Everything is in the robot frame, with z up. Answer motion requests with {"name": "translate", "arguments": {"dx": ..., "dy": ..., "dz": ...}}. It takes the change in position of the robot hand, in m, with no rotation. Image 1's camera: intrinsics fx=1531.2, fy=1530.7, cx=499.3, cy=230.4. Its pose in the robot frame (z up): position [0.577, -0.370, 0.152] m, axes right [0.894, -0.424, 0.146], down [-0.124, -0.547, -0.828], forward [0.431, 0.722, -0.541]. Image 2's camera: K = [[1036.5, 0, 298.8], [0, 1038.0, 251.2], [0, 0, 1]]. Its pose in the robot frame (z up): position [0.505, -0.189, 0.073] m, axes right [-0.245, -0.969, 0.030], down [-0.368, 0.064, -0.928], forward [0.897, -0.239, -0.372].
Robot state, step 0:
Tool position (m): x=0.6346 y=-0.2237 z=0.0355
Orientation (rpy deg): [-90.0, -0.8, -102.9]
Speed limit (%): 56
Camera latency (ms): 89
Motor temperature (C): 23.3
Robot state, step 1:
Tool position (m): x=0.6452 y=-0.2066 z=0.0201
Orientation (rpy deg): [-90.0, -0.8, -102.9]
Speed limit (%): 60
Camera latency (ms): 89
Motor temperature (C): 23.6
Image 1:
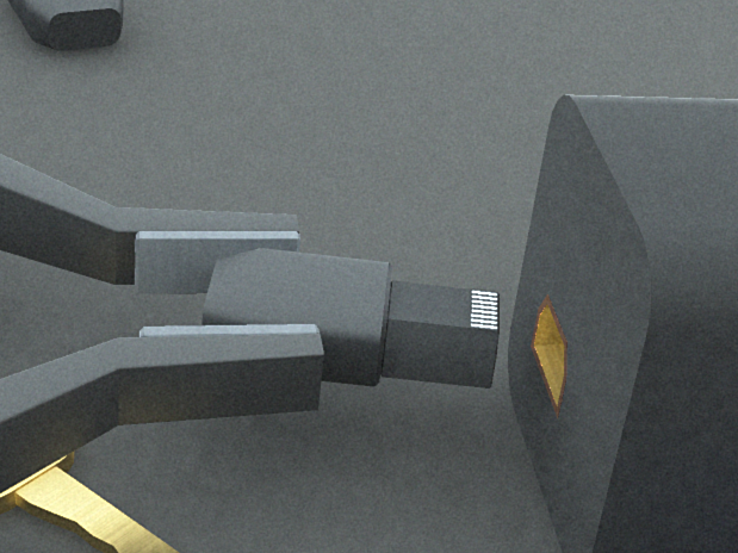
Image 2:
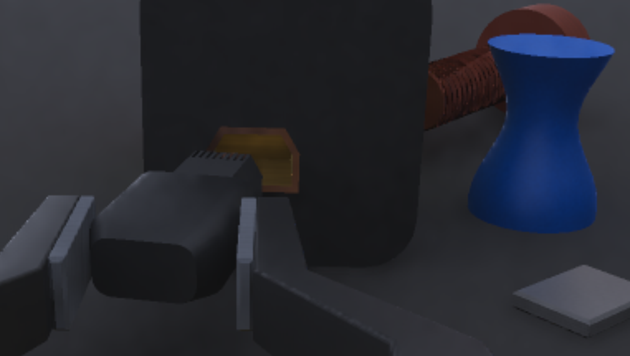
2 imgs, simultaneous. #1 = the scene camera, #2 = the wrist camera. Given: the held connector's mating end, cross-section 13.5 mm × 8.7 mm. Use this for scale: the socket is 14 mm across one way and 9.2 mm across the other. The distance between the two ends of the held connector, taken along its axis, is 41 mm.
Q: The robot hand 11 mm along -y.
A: {"name": "translate", "arguments": {"dx": 0.0000, "dy": -0.0110, "dz": 0.0000}}
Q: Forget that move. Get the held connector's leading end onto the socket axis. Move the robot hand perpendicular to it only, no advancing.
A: {"name": "translate", "arguments": {"dx": -0.0010, "dy": -0.0046, "dz": 0.0010}}
